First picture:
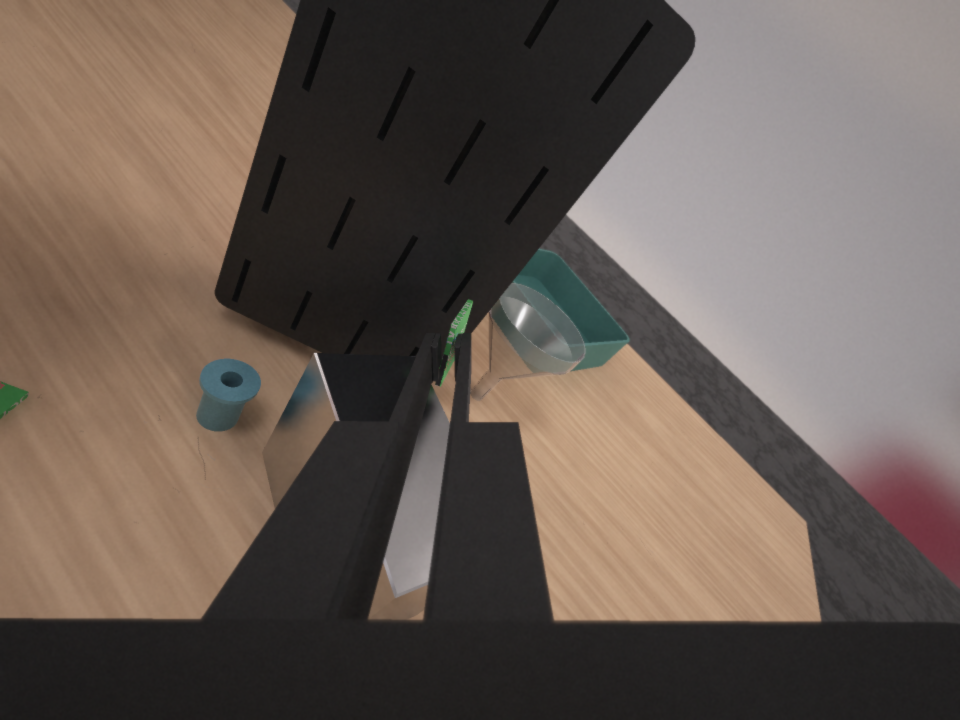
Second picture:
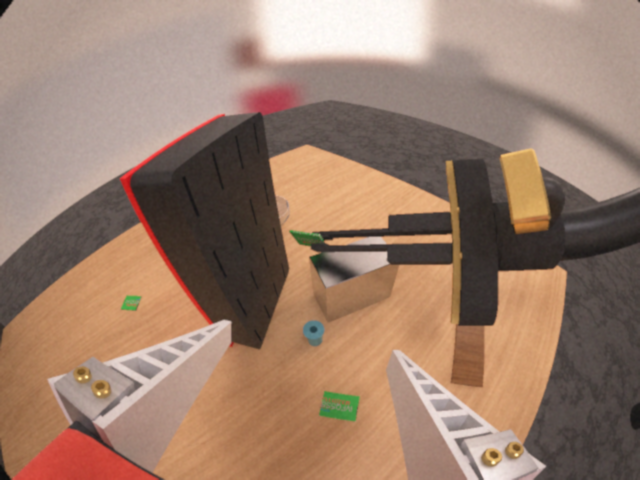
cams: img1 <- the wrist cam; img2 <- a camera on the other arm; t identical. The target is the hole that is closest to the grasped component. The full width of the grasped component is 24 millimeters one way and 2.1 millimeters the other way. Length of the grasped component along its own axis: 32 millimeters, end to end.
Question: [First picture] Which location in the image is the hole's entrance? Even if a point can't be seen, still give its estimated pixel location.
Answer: (457, 292)
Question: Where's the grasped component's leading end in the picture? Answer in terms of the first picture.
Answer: (463, 326)
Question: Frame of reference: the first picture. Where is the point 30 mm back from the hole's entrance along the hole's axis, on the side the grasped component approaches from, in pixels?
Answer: (451, 332)
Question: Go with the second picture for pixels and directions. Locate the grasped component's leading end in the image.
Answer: (294, 237)
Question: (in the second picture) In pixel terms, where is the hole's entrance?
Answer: (275, 237)
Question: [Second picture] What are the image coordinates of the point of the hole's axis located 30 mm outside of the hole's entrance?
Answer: (305, 240)
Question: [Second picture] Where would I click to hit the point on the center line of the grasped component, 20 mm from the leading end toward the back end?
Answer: (312, 240)
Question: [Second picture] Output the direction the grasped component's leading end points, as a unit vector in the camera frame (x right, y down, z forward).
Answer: [-0.89, -0.14, 0.44]
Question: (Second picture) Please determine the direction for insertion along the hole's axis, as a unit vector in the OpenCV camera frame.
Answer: [-0.98, -0.11, 0.16]
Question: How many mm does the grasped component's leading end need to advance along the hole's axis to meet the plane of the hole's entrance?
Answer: 17 mm
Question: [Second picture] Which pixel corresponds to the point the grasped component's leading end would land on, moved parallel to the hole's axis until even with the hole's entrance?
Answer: (278, 235)
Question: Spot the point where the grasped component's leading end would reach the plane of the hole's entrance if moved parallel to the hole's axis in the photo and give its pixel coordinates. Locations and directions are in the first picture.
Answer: (466, 305)
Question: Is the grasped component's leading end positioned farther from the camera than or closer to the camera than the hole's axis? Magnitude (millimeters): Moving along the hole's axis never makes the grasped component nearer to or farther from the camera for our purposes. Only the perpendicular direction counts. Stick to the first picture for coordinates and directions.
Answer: 6 mm farther
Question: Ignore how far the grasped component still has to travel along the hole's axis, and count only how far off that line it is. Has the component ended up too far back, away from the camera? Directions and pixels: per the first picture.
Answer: Yes
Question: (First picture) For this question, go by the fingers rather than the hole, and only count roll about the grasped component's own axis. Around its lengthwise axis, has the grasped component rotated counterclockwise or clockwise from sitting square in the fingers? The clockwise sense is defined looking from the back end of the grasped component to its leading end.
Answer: clockwise
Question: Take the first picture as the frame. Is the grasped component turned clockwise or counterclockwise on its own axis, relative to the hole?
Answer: counterclockwise
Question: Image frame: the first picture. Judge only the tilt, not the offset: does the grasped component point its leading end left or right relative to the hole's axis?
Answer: right
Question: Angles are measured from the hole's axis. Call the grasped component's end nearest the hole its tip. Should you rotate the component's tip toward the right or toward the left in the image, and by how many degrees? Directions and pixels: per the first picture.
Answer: Toward the left, 9°
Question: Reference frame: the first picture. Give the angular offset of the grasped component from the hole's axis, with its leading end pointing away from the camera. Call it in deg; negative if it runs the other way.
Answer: 15
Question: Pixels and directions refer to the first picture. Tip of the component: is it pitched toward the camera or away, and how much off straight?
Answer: Away, 15°
